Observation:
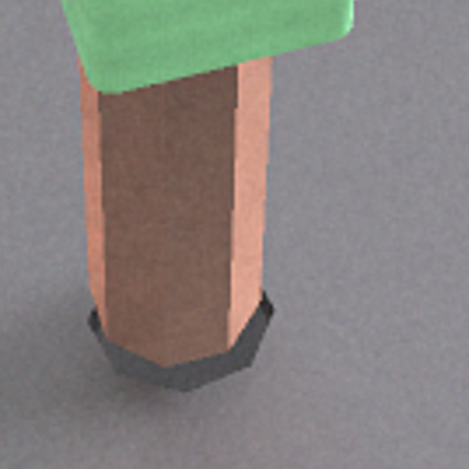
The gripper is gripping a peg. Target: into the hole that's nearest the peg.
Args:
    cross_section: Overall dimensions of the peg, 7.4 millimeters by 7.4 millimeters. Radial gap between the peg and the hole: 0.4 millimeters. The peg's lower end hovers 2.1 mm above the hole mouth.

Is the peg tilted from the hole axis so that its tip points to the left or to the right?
Left

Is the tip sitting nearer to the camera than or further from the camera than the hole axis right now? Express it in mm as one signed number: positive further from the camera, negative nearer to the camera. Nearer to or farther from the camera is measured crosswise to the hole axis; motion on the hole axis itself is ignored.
-0.6

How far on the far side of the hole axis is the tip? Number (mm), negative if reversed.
-0.6

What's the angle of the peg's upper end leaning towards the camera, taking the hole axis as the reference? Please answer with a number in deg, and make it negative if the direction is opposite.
4
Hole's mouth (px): (181, 315)
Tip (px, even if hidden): (174, 299)
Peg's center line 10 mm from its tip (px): (174, 174)
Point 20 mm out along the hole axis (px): (159, 25)
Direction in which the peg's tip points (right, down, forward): [0.01, 0.40, 0.92]
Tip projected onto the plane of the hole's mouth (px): (176, 326)
